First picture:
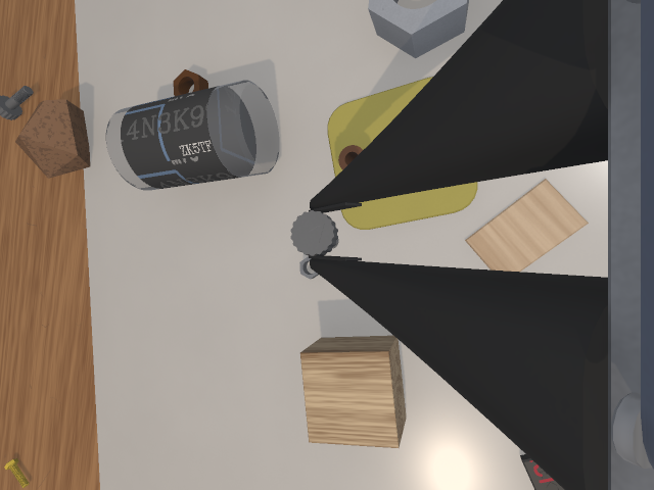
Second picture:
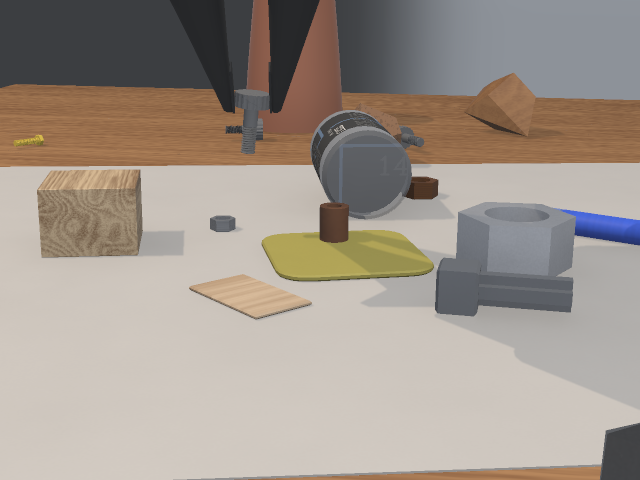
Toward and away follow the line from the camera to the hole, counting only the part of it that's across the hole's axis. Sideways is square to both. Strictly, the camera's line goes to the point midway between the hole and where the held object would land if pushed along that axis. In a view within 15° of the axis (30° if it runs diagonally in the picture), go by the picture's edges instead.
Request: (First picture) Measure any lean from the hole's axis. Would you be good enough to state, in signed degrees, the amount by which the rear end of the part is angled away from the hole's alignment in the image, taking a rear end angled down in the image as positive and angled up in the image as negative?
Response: -6°
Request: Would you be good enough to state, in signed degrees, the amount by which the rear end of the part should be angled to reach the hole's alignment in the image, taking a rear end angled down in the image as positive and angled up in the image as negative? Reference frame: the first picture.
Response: +6°
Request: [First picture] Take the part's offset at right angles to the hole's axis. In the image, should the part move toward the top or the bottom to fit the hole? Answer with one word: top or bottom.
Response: top
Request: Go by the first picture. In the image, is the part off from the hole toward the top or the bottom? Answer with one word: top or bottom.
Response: bottom
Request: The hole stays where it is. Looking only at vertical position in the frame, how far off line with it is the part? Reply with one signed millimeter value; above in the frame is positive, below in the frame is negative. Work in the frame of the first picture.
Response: -33 mm
